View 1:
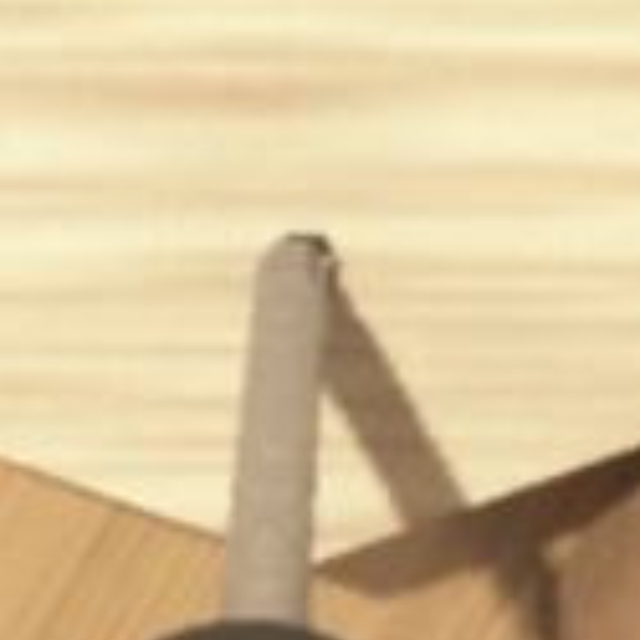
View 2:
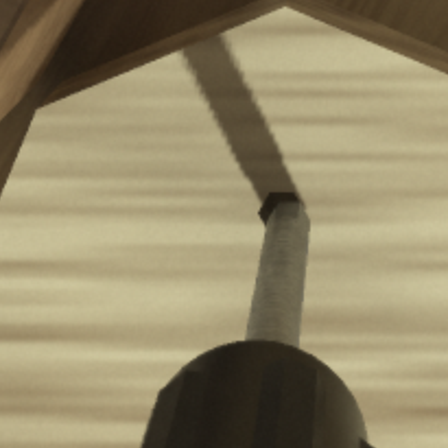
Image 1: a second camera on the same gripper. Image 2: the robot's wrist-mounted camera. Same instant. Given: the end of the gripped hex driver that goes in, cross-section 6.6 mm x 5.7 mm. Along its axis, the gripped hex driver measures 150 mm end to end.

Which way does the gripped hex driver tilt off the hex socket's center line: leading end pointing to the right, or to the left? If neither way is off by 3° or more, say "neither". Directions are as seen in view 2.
neither
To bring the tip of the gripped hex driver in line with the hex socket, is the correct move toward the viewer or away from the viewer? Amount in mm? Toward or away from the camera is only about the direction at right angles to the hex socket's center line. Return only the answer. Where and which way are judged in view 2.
toward, 0.4 mm
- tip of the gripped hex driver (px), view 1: (291, 266)
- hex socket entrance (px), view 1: (305, 266)
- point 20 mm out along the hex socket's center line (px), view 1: (298, 358)
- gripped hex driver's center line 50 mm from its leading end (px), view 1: (270, 528)
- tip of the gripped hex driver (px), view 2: (289, 220)
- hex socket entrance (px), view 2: (281, 213)
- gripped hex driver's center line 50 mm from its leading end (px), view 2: (272, 337)
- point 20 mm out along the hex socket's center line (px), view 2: (275, 252)
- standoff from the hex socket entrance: 1.6 mm
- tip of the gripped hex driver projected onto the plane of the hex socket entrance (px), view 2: (289, 217)
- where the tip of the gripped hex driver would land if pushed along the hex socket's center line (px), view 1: (291, 260)
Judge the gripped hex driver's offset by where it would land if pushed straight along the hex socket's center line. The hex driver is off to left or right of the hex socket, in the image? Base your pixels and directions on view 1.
Left
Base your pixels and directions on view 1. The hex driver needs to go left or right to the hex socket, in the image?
Right
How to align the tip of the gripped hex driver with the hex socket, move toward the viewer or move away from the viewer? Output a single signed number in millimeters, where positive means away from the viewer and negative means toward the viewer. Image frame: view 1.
0.5
